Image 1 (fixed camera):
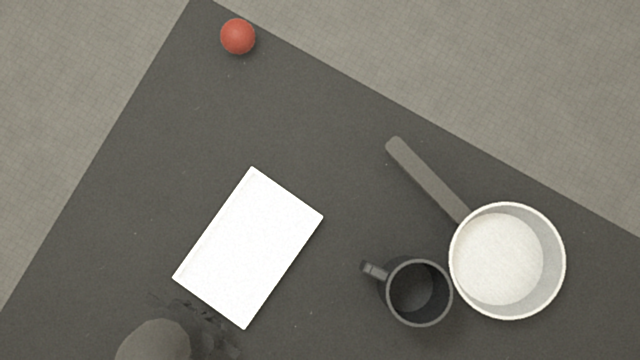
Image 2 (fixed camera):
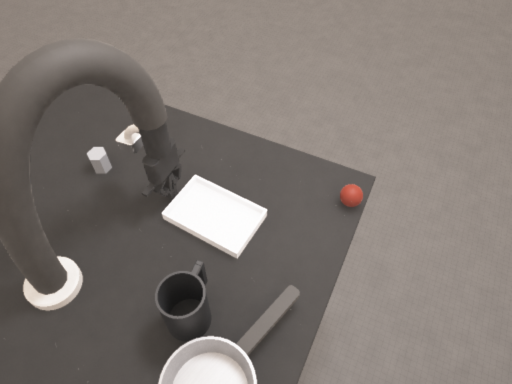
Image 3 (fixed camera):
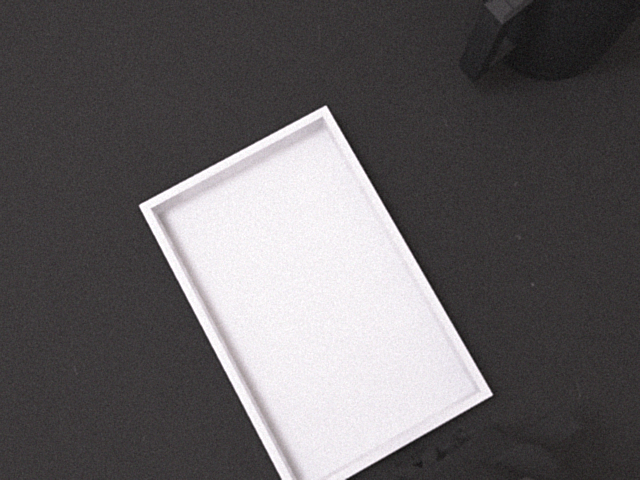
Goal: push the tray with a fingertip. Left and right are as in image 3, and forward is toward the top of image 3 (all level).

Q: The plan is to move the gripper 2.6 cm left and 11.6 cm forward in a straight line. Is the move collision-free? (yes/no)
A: no
